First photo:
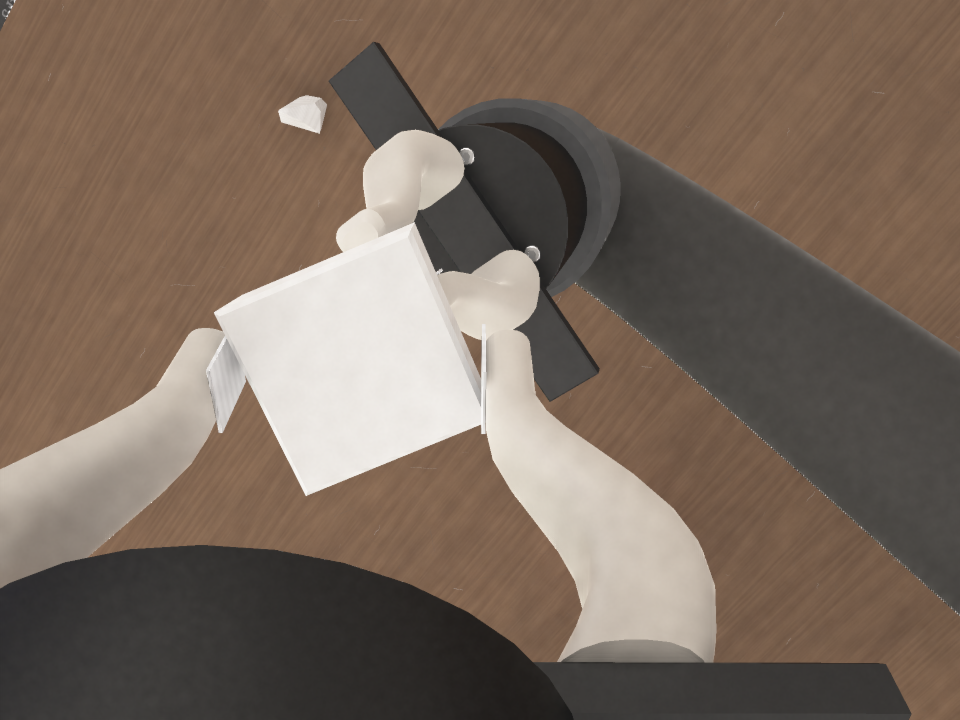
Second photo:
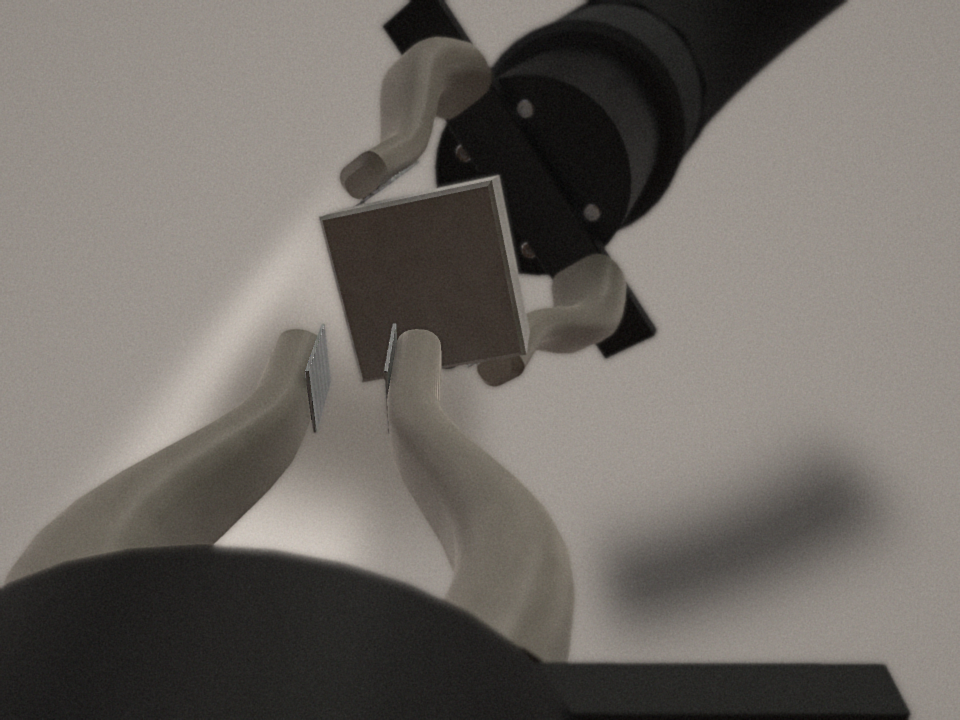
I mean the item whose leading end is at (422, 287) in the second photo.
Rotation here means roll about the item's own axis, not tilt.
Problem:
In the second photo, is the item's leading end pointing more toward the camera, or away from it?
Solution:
Toward

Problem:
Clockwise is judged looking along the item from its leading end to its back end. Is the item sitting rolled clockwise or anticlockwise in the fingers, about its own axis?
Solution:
Clockwise

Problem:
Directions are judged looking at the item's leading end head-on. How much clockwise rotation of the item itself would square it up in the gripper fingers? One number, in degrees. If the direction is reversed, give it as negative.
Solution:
-23

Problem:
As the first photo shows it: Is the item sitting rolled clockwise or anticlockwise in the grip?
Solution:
Anticlockwise

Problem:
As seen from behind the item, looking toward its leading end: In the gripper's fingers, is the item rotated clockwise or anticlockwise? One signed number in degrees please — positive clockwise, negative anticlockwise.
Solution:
-23
